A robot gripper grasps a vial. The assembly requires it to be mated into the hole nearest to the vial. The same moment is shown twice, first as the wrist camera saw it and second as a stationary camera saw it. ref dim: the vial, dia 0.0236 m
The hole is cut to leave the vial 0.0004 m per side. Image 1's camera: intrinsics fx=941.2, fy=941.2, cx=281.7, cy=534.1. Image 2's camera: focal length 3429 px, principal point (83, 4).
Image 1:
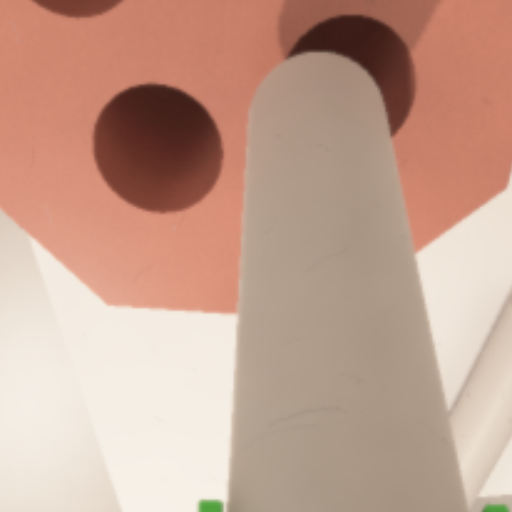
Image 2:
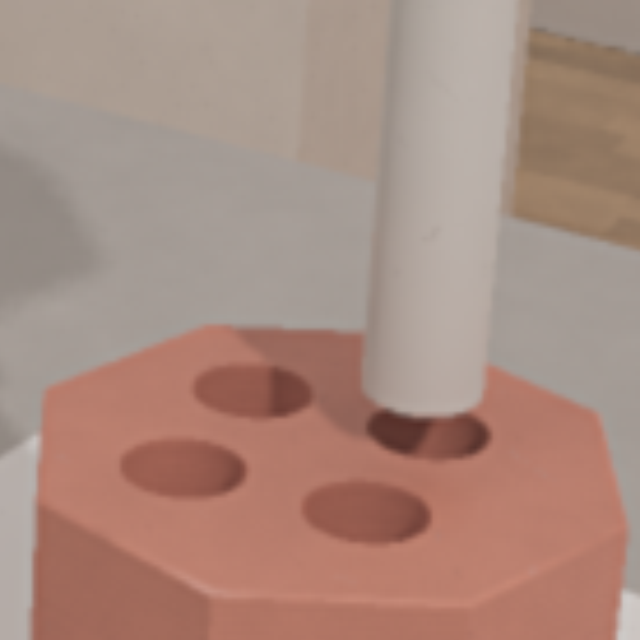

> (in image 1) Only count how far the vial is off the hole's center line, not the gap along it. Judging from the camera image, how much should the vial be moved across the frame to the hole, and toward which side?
6.1 mm toward the right
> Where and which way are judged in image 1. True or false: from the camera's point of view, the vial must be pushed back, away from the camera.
False
